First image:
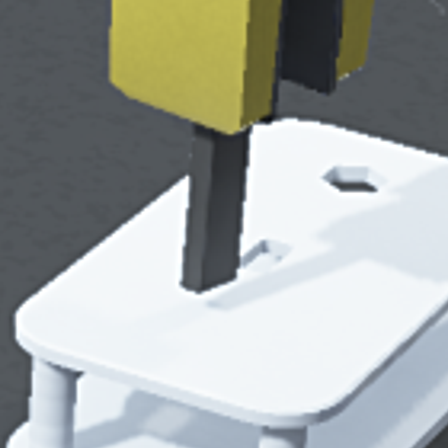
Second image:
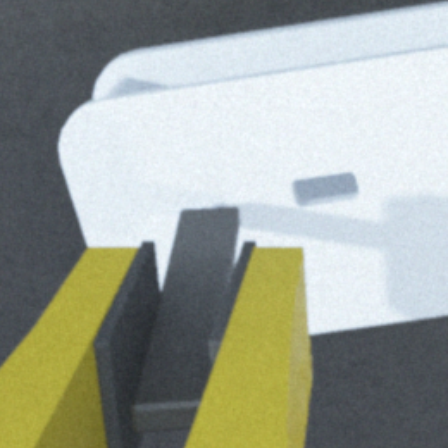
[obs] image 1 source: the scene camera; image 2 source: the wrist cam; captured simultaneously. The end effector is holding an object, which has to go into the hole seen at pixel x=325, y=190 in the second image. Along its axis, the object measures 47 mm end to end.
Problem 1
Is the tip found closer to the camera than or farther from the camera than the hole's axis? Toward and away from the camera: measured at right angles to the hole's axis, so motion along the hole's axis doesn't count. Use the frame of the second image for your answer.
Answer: farther
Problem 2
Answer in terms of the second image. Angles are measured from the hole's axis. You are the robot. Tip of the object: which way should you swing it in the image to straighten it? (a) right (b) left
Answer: a
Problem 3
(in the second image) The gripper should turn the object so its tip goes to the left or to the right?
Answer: So the tip goes to the right.
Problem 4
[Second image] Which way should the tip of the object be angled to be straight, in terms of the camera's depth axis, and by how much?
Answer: Toward the camera, 6°
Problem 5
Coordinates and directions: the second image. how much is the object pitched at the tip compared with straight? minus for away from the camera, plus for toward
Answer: -6°
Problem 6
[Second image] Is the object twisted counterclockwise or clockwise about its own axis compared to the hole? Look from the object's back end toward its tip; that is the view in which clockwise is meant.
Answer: clockwise
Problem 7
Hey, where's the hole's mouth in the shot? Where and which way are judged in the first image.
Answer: (264, 255)
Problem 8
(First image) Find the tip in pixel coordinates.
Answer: (208, 285)
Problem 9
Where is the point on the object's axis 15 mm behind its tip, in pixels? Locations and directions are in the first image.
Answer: (220, 156)
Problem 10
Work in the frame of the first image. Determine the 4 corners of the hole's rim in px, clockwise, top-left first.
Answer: (231, 264), (264, 236), (297, 245), (264, 274)
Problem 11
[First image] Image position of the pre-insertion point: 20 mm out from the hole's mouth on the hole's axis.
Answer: (279, 95)
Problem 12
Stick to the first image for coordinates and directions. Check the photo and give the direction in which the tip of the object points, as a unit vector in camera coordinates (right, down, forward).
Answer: [-0.10, 0.94, 0.32]
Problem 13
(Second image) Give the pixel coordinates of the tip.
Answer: (210, 217)
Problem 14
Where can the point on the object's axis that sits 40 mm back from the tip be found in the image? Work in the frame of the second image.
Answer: (179, 380)
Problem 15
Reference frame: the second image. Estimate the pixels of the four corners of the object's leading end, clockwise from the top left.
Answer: (183, 210), (236, 207), (237, 223), (184, 226)
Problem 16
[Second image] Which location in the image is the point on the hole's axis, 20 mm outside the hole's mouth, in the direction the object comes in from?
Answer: (306, 268)
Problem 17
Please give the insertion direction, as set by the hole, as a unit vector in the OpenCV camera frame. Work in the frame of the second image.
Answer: [0.00, -0.38, 0.93]
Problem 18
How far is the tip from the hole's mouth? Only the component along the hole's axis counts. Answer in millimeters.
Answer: 2.5 mm
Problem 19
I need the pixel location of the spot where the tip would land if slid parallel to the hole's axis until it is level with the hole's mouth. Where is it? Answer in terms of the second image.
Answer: (214, 207)
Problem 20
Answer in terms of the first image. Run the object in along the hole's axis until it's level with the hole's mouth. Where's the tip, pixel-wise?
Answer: (206, 305)
